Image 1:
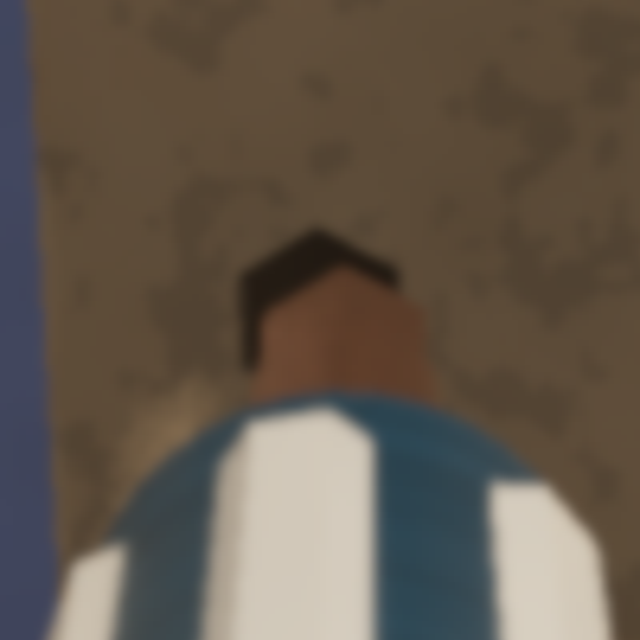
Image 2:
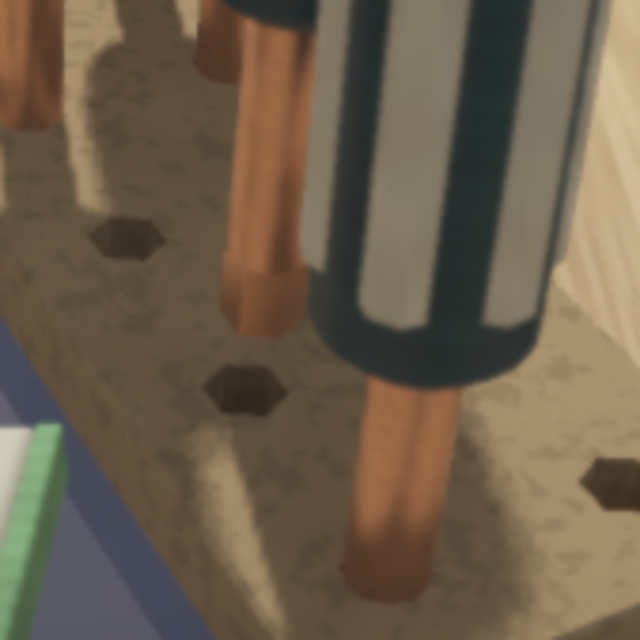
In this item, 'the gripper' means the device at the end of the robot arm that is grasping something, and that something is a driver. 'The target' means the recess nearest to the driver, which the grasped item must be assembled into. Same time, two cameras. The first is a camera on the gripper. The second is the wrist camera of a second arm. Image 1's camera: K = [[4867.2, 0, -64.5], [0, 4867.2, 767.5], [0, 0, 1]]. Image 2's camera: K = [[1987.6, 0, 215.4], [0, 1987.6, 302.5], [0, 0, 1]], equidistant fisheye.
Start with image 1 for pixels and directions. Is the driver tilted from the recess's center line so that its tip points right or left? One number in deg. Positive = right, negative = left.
-0.3

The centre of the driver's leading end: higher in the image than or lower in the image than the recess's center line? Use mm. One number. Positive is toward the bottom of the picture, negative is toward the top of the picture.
-0.4

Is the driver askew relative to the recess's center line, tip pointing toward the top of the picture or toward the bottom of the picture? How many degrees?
2.7 degrees up
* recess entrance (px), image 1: (319, 318)
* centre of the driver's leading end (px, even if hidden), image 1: (346, 352)
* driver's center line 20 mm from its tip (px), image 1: (343, 466)
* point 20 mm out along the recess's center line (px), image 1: (313, 406)
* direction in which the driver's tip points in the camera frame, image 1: [0.08, -0.35, 0.93]
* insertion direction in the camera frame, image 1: [0.09, -0.30, 0.95]
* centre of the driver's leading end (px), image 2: (260, 316)
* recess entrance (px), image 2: (245, 389)
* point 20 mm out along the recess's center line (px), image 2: (255, 247)
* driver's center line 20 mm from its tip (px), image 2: (276, 171)
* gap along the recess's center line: 9.8 mm
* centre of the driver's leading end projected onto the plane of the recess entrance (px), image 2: (255, 384)
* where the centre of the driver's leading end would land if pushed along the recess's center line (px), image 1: (347, 311)
